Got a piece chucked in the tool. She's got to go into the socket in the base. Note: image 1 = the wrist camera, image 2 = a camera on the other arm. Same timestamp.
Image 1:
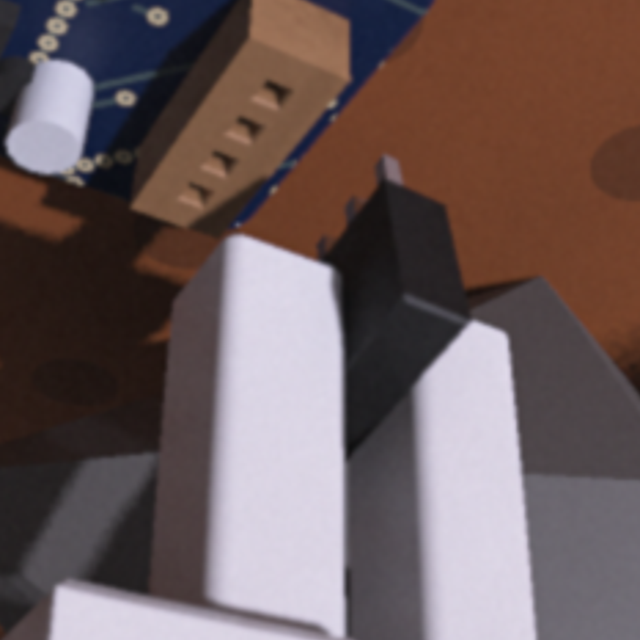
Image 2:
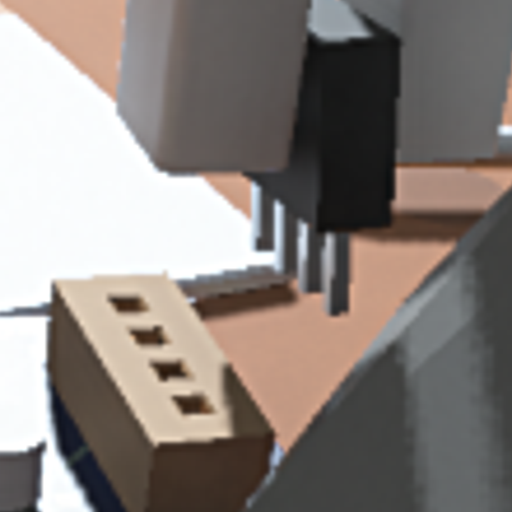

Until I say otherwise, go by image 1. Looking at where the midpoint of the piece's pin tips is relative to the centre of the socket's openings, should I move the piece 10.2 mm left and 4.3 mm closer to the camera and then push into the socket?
No. Swing the piece's rear end 3 degrees left and 11 degrees farther from the camera, pivoting on its leading end. Then make that move, and slide it straight in.
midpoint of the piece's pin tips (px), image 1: (341, 223)
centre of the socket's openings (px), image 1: (232, 147)
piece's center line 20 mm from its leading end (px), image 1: (360, 385)
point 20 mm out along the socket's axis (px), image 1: (219, 328)
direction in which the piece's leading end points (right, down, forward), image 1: [-0.08, -0.72, 0.69]
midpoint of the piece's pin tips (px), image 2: (298, 280)
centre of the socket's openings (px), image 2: (160, 353)
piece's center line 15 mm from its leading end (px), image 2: (304, 89)
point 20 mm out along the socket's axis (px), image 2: (189, 114)
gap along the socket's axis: 5.0 mm
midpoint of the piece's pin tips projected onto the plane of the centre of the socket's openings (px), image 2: (289, 337)
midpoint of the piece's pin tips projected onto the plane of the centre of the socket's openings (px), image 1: (341, 182)

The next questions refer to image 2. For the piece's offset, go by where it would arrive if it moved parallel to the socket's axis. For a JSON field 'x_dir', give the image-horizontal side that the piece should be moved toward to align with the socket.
left

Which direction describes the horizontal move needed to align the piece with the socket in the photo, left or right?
Left
